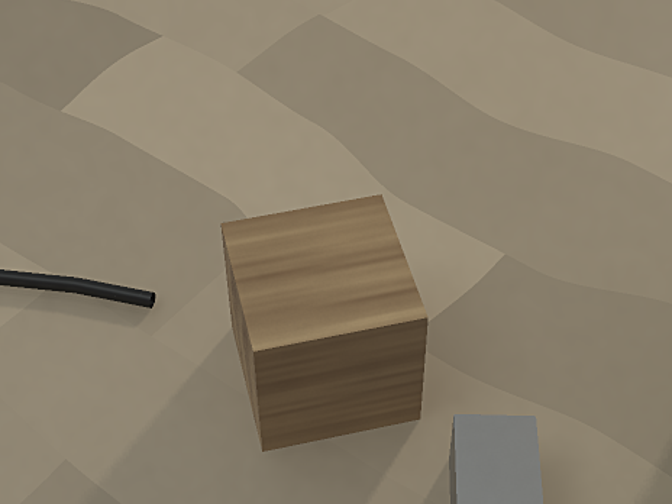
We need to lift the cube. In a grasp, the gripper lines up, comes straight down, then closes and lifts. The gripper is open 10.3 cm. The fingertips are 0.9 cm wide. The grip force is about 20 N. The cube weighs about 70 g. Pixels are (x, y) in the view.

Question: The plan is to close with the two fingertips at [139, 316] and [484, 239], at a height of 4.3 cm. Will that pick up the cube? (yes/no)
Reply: yes
